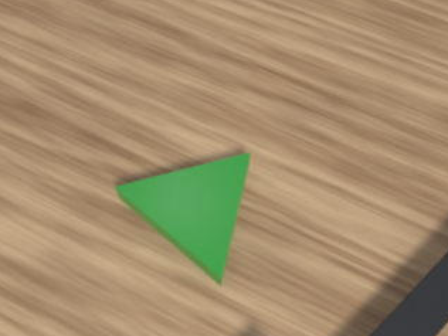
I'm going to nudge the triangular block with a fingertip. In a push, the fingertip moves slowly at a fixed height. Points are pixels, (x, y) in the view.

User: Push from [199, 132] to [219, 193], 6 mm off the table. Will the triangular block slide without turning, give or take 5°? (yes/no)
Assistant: no

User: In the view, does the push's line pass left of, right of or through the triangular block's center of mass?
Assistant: Right of it

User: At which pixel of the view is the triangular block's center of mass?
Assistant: [196, 208]

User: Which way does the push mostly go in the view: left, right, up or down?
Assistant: down
